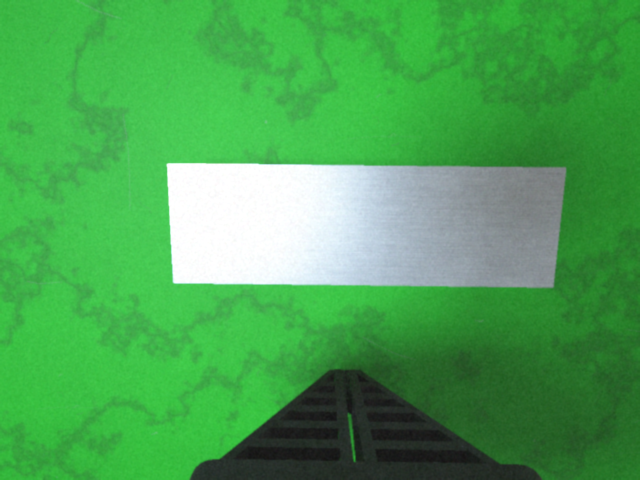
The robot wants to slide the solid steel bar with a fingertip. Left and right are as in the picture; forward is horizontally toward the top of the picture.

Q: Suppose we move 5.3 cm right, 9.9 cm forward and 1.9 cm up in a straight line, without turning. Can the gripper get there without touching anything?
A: No
